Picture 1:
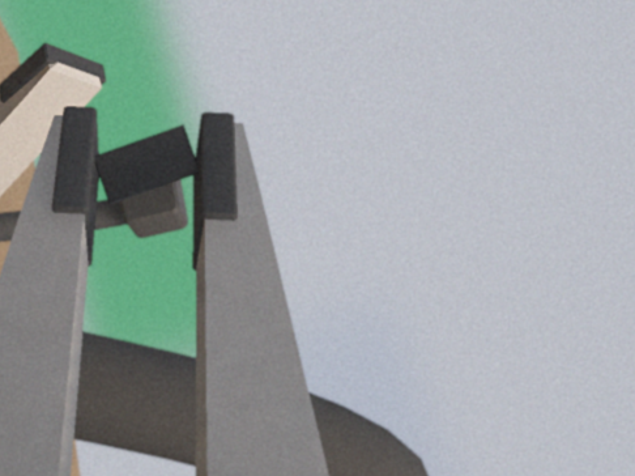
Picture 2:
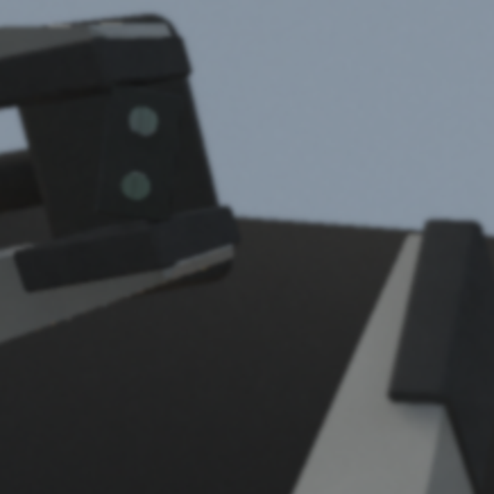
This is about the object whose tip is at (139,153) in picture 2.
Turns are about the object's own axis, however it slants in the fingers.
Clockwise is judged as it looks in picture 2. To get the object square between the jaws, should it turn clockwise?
No
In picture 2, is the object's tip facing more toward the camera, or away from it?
Toward
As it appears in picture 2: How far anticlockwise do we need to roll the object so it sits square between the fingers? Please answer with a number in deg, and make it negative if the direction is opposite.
22
